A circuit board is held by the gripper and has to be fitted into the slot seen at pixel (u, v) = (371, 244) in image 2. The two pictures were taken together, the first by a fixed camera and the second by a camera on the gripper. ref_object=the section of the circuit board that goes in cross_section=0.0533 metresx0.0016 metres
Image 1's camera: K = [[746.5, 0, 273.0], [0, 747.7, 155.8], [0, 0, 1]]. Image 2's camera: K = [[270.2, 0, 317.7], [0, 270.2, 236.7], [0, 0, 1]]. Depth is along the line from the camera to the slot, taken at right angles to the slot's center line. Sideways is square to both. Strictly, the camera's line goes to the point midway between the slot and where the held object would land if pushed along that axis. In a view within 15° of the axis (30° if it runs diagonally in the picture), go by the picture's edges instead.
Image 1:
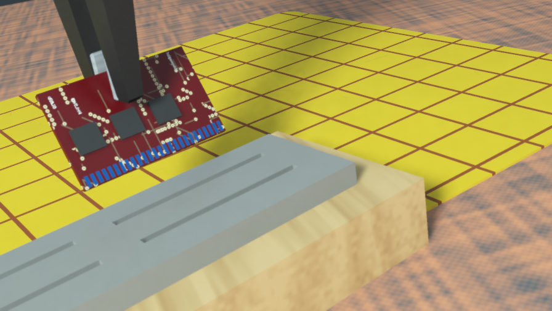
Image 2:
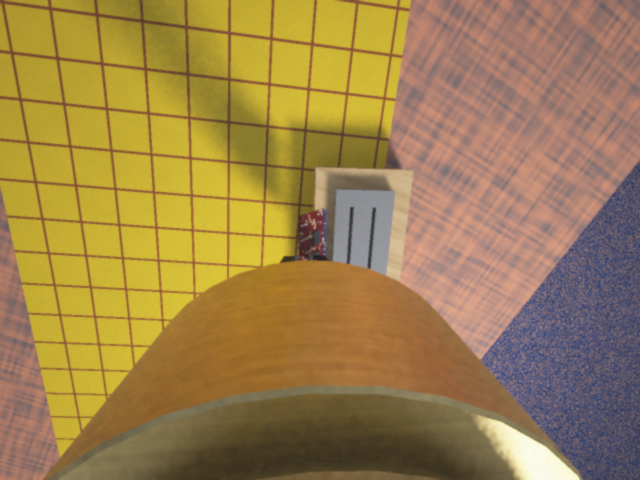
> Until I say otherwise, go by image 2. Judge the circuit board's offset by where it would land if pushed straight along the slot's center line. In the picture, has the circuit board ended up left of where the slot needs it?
Yes

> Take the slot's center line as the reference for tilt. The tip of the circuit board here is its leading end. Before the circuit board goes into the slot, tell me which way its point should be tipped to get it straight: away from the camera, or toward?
Toward

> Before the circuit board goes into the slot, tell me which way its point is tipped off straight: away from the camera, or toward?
Away

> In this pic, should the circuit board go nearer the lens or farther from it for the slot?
Farther

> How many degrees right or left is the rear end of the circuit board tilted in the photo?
28.0° left.

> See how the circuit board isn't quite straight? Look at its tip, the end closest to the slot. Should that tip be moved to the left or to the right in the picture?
Left

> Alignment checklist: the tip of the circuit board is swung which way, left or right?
right

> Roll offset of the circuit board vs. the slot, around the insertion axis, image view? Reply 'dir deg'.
ccw 2.6
